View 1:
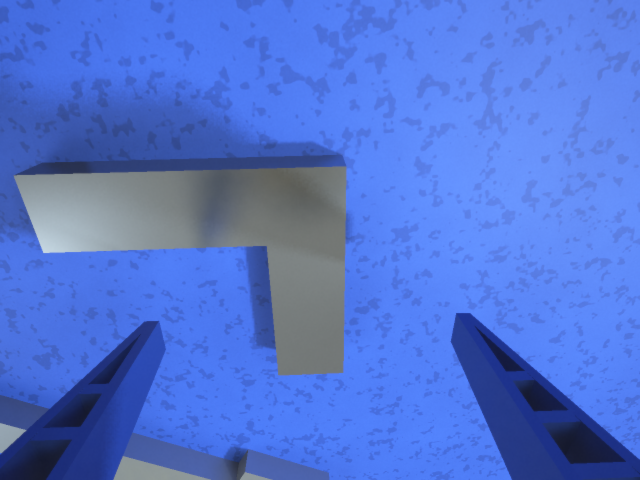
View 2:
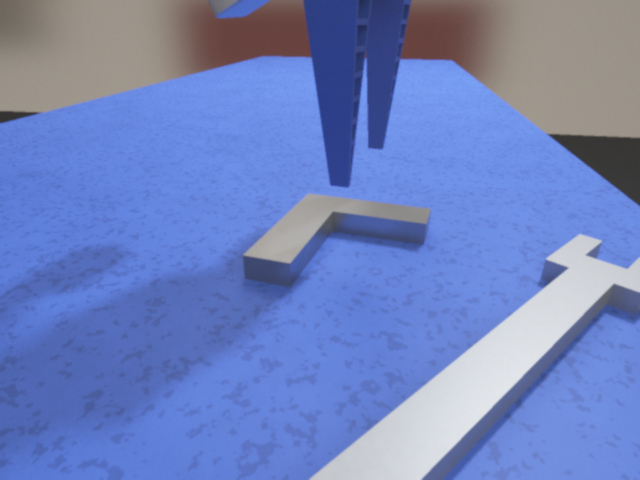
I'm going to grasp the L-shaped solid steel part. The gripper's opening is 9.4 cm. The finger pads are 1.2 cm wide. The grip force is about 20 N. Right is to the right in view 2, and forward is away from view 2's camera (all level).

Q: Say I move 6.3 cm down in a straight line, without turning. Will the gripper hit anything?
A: Yes.
